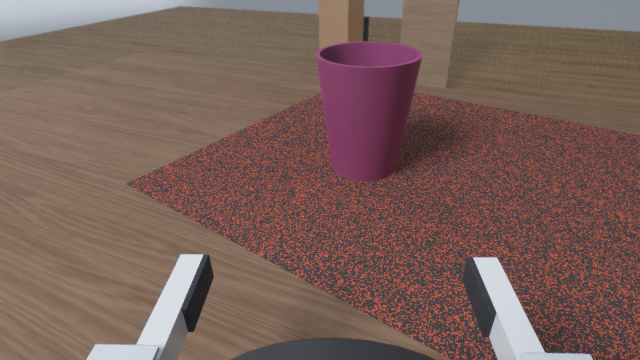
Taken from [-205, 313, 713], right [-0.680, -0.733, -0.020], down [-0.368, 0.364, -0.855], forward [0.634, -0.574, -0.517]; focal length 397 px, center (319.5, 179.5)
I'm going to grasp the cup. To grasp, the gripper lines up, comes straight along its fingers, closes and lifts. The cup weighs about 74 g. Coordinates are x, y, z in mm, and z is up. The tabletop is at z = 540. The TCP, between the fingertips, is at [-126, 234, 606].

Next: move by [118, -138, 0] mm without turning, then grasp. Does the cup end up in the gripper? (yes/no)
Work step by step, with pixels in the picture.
Open fingertips: [292, 101] and [418, 100]
Their height above the table: 67 mm
Way in: clear.
The fingers overlap it by 18 mm from their tips.
They meet a corner or a slope.
That's too steep for friction to hold.
Answer: no

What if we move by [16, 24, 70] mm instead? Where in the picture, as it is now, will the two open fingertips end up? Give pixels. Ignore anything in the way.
[70, 94] and [408, 92]

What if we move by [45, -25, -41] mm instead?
[223, 257] and [400, 259]

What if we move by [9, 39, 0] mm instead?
[98, 307] and [379, 311]

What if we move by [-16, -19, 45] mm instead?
[264, 160] and [563, 160]

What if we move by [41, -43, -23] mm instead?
[250, 219] and [429, 220]

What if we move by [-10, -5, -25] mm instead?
[244, 317] and [483, 321]
